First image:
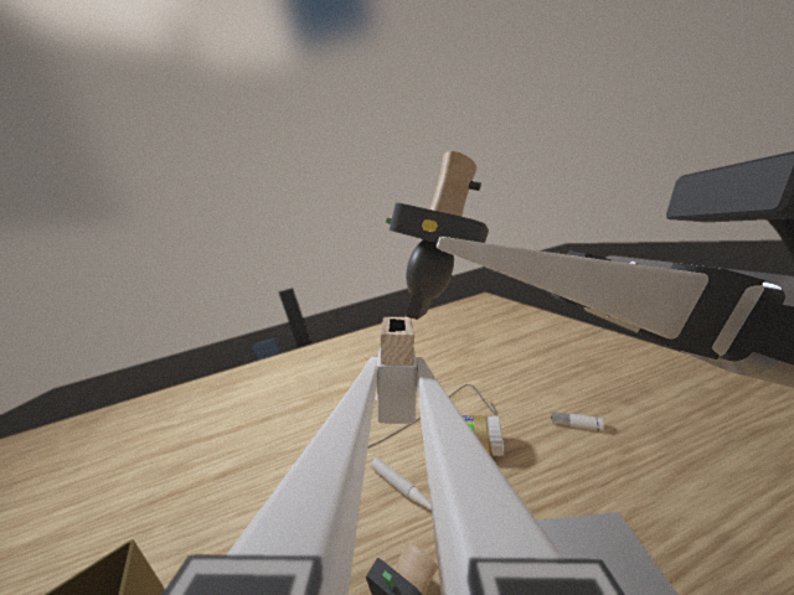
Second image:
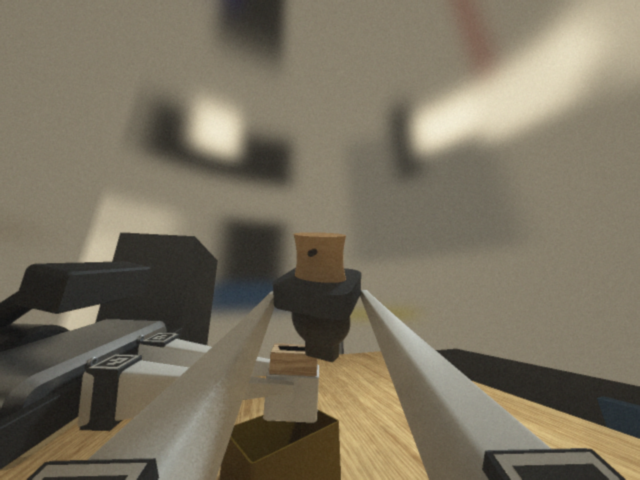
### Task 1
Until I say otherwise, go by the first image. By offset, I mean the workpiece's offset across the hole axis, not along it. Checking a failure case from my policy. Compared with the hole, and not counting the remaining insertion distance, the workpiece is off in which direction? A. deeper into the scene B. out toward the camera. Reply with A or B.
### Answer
A
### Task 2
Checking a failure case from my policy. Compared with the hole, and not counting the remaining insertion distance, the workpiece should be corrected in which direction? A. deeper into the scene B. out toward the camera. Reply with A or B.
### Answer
B
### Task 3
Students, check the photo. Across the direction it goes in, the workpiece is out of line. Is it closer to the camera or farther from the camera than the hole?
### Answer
Farther
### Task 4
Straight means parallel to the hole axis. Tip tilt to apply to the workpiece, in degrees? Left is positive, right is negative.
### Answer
-14°
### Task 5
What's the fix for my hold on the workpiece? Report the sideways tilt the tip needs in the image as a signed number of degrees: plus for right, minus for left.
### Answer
14°
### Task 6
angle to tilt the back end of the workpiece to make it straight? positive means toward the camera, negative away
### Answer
-4°
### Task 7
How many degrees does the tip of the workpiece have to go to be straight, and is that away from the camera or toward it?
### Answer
4°, toward the camera
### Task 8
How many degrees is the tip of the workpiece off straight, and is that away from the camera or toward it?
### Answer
4°, away from the camera
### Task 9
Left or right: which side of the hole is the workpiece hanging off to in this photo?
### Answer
right
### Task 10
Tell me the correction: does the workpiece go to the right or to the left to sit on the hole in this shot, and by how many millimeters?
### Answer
To the left, 10.0 millimeters
